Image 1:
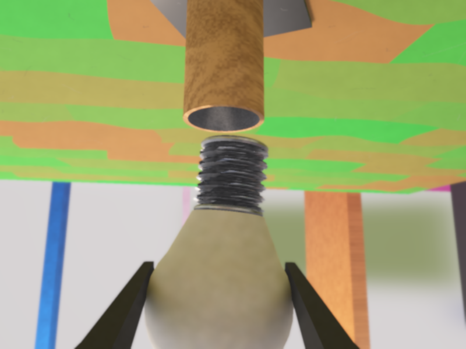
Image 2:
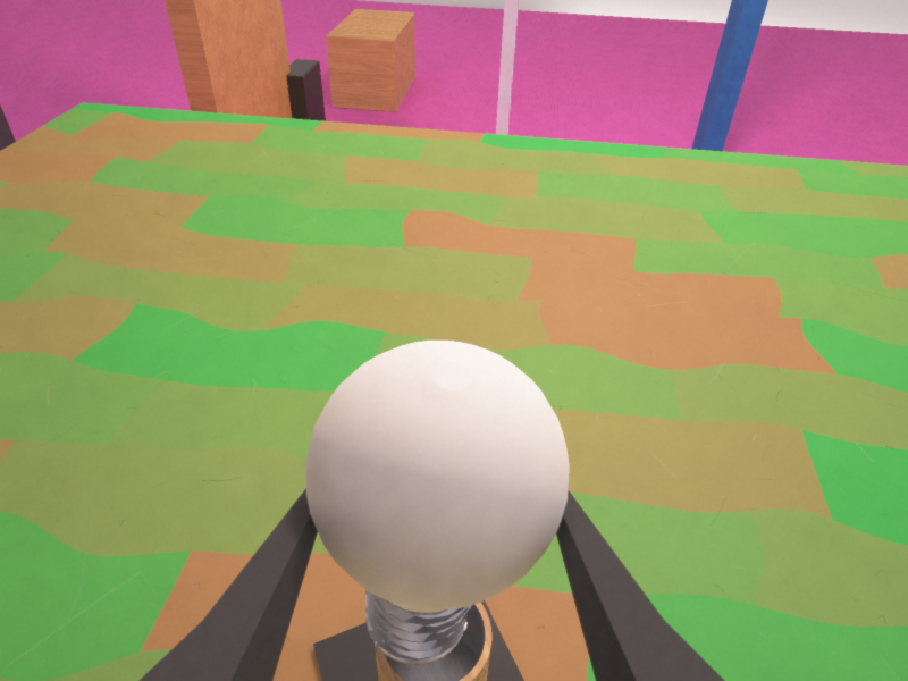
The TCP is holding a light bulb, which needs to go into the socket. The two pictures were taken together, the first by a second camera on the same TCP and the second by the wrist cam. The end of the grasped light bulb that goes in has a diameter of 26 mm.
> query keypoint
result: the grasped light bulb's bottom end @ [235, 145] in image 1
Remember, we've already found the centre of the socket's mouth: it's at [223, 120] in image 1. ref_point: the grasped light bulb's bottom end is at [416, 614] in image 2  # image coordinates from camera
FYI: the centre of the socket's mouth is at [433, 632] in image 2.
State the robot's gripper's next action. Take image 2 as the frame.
Tilt the light bulb's back end 5° left, pivoting on its leading end. Shift the light bulb 4.3 mm right. Then slide it straight in.
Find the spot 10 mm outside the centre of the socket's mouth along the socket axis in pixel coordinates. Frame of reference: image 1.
[223, 145]
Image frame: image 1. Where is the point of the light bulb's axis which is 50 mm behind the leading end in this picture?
[221, 284]
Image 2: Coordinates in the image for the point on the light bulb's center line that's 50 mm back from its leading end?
[435, 490]
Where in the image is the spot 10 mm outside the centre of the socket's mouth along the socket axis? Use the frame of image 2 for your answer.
[433, 613]
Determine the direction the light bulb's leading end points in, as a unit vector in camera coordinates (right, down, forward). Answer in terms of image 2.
[-0.12, 0.77, 0.62]
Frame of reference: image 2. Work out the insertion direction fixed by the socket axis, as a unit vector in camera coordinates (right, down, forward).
[-0.03, 0.77, 0.63]
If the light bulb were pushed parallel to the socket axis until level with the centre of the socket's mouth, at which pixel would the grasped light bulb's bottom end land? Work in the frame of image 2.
[416, 633]
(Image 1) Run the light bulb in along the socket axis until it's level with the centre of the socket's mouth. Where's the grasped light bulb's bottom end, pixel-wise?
[235, 120]
